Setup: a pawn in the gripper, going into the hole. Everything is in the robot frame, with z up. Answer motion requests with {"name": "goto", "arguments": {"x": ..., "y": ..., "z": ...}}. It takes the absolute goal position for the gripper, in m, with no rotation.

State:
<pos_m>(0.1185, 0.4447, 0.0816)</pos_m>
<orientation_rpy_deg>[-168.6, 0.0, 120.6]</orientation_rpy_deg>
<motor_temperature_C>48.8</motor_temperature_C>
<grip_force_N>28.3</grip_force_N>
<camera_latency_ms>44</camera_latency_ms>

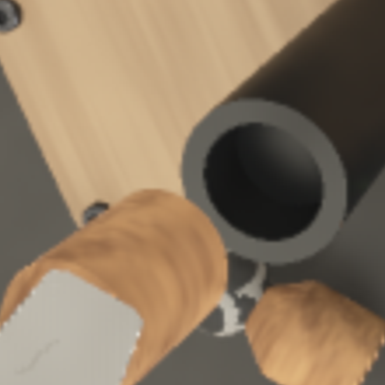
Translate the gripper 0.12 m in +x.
{"name": "goto", "arguments": {"x": 0.2385, "y": 0.4447, "z": 0.0816}}
